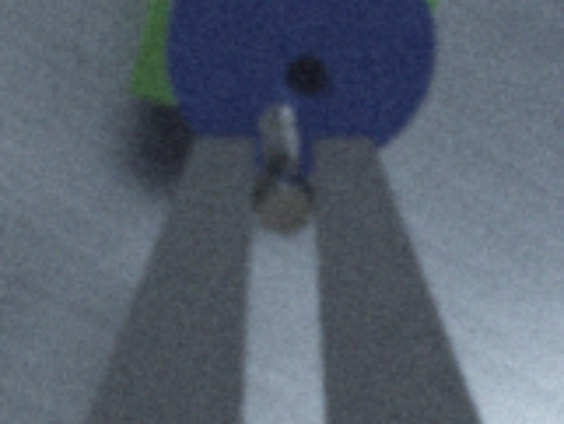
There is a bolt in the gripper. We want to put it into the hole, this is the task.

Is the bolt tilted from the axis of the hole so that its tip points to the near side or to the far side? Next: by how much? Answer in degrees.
4 degrees to the near side
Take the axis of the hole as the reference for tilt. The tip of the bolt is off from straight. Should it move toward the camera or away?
away
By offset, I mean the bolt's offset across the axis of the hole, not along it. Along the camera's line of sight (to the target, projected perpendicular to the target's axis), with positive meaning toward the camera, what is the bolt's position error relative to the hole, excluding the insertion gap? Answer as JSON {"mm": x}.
{"mm": -3}
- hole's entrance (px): (305, 81)
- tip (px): (277, 120)
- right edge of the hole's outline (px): (327, 78)
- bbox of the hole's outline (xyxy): [284, 60, 327, 100]
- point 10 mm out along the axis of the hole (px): (311, 116)
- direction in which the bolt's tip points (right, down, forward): [-0.04, -0.50, 0.87]
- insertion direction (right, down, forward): [-0.05, -0.44, 0.90]
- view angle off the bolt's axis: 29 degrees
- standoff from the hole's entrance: 3 mm
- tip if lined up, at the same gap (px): (307, 90)
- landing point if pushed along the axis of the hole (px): (276, 110)
